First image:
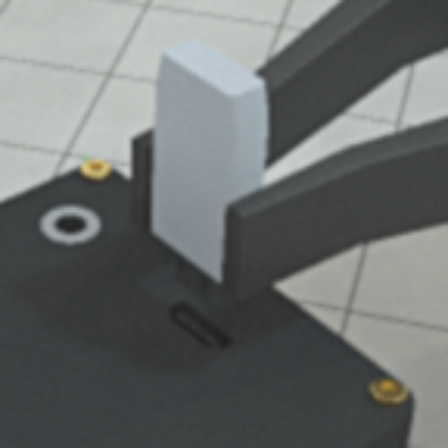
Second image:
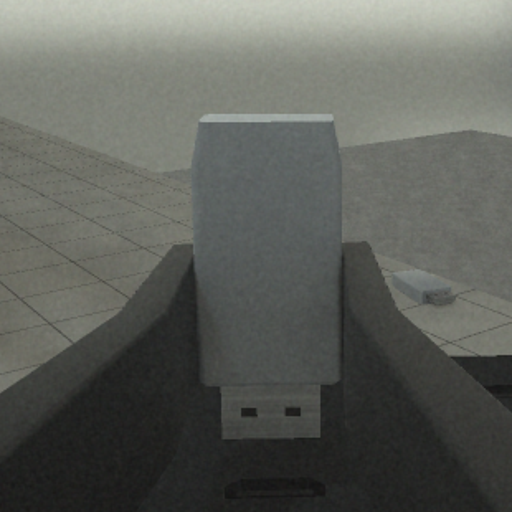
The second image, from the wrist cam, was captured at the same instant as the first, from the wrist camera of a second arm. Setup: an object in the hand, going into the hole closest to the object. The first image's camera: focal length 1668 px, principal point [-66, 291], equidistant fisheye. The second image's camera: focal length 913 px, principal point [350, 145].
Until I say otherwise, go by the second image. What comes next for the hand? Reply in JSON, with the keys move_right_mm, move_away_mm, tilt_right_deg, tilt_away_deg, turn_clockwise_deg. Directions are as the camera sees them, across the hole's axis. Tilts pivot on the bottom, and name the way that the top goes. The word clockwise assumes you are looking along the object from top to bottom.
{"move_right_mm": 0.2, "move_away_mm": 0.0, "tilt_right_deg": 0, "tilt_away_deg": 0, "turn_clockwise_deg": 0}
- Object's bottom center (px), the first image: [201, 289]
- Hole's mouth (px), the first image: [198, 326]
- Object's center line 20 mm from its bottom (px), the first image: [206, 197]
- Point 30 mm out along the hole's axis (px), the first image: [206, 191]
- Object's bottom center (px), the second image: [272, 432]
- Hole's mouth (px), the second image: [274, 487]
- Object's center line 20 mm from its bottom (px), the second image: [270, 300]
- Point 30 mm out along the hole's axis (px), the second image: [270, 291]
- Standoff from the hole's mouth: 9 mm
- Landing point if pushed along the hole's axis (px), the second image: [273, 487]
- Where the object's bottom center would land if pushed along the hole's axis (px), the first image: [199, 326]
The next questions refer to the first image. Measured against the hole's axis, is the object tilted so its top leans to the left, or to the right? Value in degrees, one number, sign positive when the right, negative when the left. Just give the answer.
0
